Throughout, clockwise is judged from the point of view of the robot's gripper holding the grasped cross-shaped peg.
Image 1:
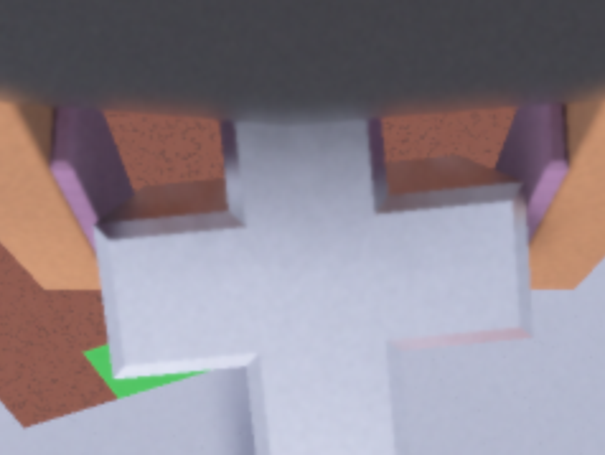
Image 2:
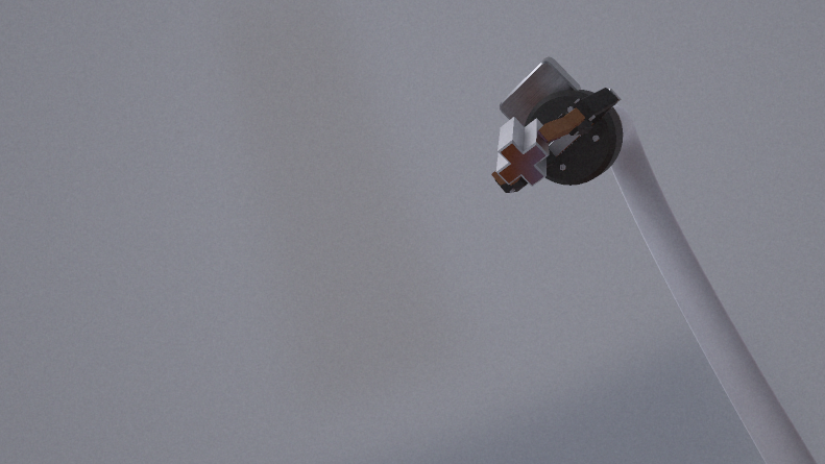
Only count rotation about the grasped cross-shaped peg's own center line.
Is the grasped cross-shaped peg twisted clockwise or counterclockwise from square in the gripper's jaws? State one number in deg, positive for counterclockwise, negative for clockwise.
5.5
